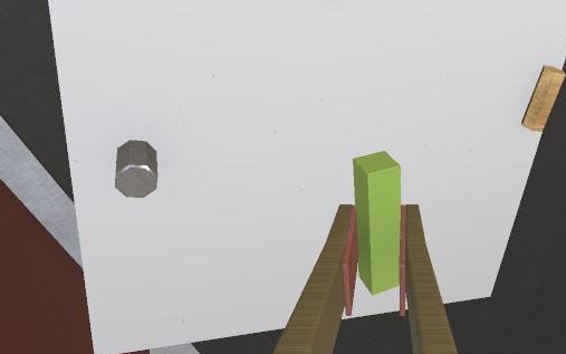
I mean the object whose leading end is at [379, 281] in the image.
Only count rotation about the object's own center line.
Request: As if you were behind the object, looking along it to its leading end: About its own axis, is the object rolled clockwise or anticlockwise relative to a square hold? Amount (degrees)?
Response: anticlockwise, 28.7 degrees

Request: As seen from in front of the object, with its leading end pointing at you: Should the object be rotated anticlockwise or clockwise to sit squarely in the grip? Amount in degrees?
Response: anticlockwise, 28.7 degrees

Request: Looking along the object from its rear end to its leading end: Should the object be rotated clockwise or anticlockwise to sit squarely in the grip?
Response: clockwise

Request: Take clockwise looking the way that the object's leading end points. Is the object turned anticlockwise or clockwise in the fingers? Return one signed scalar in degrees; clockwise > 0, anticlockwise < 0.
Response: -28.7
